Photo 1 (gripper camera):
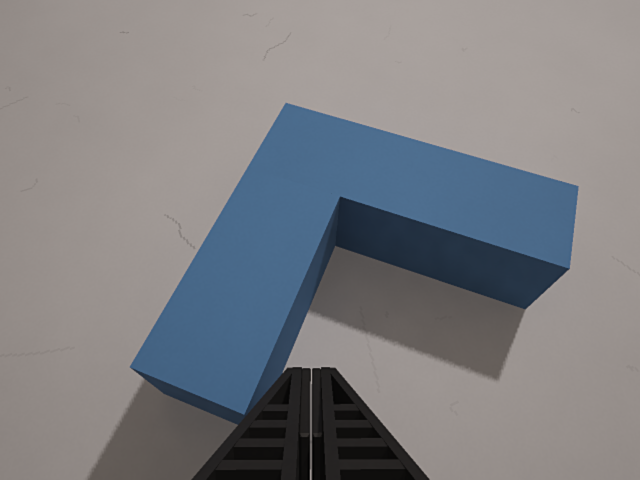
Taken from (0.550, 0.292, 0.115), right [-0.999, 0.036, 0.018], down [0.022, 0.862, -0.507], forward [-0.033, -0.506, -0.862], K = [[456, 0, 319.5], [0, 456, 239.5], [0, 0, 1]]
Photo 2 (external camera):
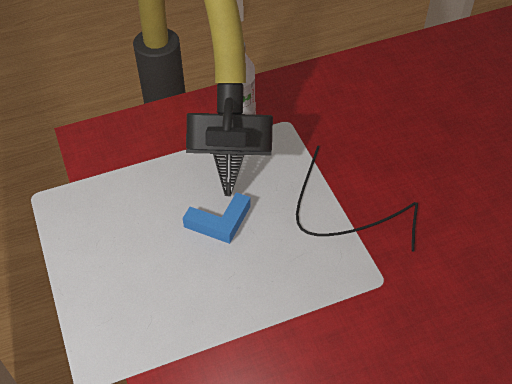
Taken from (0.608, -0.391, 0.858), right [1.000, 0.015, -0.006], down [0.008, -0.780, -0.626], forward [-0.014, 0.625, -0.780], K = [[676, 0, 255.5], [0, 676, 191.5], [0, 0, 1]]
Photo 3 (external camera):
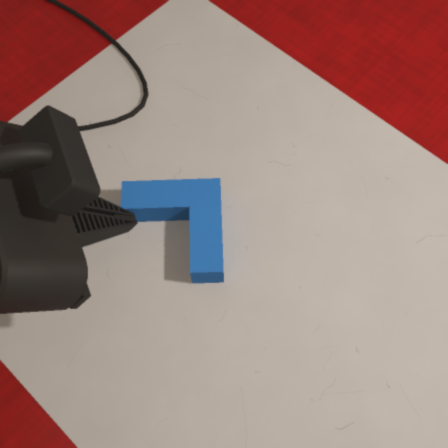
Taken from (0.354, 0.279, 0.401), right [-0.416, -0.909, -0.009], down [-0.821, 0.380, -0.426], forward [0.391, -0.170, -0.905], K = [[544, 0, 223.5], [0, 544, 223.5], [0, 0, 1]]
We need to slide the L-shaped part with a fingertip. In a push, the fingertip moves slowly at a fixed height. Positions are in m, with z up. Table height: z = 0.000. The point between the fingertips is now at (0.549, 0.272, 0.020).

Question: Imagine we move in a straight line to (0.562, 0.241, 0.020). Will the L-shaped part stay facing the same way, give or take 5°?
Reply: No

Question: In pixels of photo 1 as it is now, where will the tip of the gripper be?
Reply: (253, 259)

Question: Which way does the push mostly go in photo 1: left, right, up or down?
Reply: up

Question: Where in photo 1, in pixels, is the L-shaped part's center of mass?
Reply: (346, 238)

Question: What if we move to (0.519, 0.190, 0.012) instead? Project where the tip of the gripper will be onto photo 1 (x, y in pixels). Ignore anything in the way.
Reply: (401, 122)
